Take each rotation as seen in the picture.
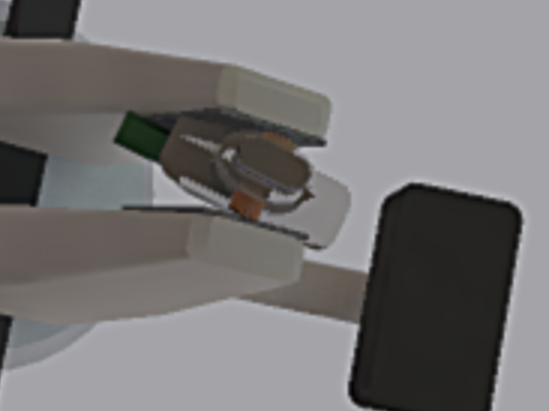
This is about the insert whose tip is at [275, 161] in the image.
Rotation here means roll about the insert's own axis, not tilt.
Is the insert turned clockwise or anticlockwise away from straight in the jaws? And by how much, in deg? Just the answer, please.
15 degrees clockwise
